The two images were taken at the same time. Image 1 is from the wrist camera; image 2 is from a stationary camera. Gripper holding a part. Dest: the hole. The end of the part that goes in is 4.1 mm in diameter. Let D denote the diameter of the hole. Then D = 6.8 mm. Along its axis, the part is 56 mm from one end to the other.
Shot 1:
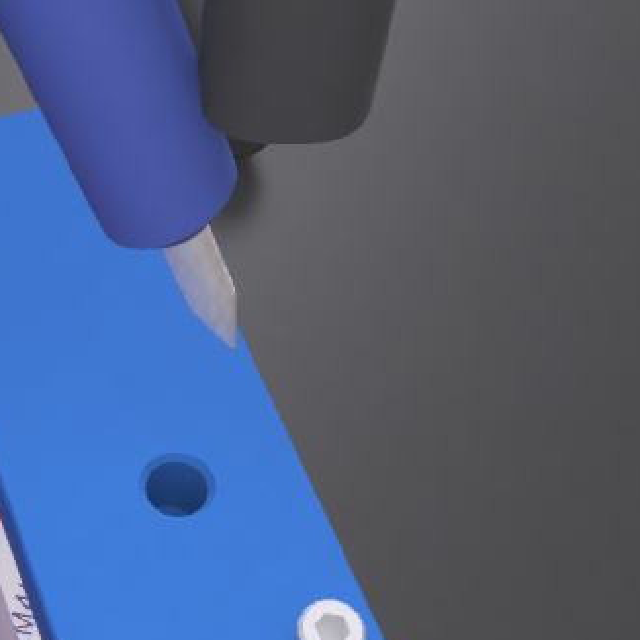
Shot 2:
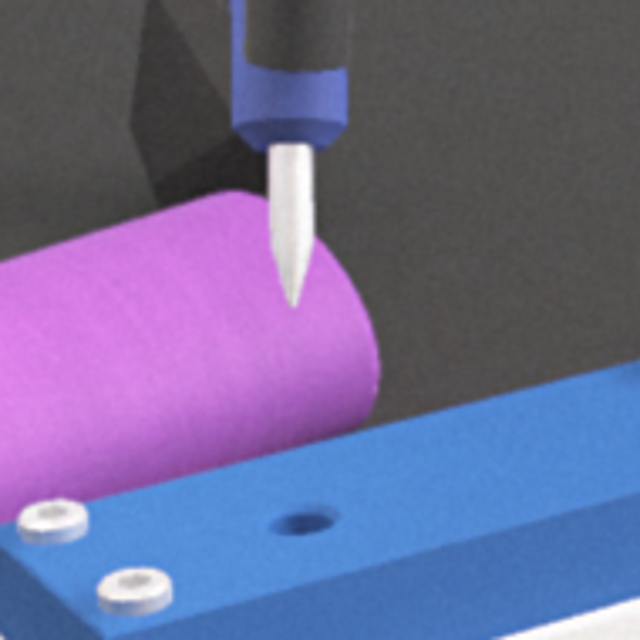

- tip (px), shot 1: [232, 346]
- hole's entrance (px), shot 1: [177, 485]
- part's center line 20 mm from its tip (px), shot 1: [154, 166]
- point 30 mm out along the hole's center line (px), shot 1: [214, 304]
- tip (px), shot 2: [292, 306]
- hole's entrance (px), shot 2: [299, 519]
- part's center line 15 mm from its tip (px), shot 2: [290, 152]
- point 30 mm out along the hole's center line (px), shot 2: [271, 230]
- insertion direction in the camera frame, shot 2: [0.07, 0.93, 0.35]
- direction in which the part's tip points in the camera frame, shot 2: [0.02, 1.00, -0.09]
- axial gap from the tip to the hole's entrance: 23 mm
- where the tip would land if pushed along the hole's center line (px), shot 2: [313, 527]
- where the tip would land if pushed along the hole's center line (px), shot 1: [201, 477]
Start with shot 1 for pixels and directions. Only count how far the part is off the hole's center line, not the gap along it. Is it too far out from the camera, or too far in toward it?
Too far out from the camera, 2 mm.
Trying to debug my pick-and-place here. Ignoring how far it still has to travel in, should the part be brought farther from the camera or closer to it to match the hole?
Closer
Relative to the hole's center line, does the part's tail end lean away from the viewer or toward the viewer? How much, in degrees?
away, 1°
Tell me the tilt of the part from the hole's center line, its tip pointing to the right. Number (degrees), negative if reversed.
26
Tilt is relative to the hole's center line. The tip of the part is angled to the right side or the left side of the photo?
It is angled to the right side.
